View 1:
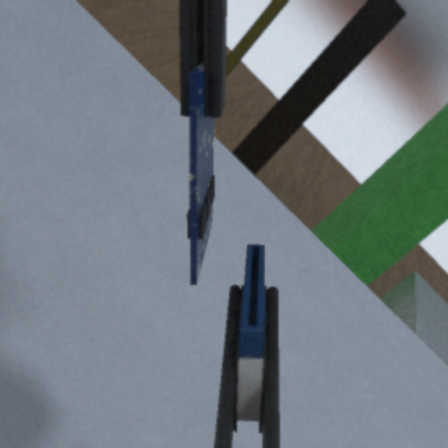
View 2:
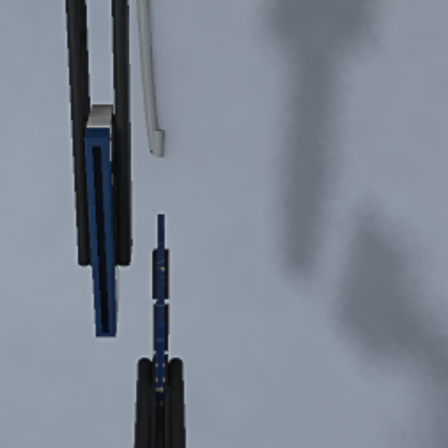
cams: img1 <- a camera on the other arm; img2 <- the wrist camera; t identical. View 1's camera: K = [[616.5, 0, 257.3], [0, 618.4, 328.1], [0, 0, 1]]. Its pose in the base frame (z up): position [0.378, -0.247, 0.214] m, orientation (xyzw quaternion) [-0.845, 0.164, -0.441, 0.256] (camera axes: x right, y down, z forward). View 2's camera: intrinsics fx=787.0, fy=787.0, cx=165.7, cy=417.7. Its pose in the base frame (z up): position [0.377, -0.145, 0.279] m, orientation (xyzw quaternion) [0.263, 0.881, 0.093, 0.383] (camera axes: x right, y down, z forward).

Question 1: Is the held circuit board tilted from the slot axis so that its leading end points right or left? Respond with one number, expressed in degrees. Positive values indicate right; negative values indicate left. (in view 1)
0
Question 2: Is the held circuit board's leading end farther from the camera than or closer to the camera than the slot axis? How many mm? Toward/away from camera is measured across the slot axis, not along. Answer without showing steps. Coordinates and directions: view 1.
14.9 mm farther
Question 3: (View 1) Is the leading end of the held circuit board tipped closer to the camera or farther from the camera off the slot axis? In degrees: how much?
1° closer
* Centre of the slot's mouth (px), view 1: (254, 280)
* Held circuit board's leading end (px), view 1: (202, 250)
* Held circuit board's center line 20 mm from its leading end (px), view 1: (203, 174)
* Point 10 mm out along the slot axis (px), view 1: (256, 241)
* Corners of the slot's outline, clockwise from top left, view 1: (252, 245), (259, 246), (257, 326), (247, 325)
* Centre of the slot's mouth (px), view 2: (101, 246)
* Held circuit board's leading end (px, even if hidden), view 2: (161, 303)
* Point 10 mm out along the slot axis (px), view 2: (98, 267)
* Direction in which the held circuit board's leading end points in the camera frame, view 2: [0.00, -0.64, 0.77]
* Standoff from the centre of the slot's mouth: 1.5 mm
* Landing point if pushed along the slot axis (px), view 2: (161, 300)
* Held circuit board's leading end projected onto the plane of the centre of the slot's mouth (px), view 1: (202, 256)
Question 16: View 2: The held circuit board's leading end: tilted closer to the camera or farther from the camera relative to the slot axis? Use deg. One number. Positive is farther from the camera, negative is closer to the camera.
-1
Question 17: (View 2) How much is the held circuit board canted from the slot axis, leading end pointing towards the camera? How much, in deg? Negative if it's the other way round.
1
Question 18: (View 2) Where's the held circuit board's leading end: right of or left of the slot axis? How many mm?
15.0 mm right
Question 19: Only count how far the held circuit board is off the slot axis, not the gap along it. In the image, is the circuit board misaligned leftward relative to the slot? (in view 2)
No
